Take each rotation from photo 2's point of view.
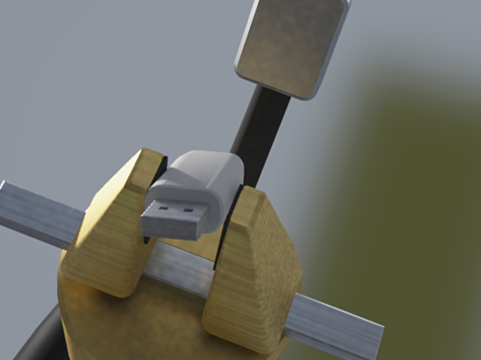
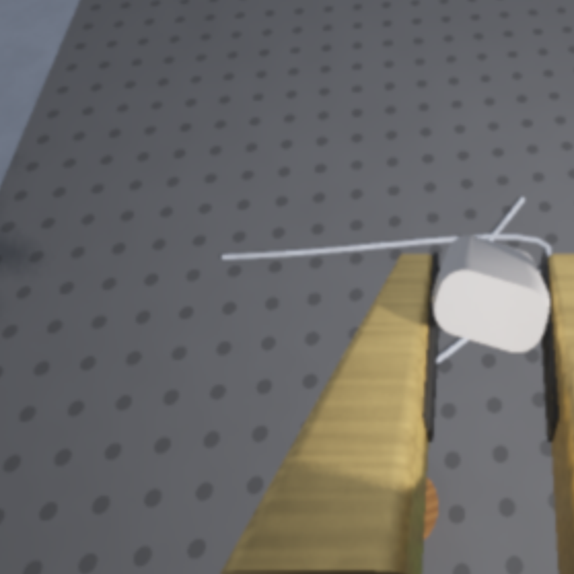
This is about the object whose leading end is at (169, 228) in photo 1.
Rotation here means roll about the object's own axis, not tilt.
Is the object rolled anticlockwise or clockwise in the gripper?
Clockwise
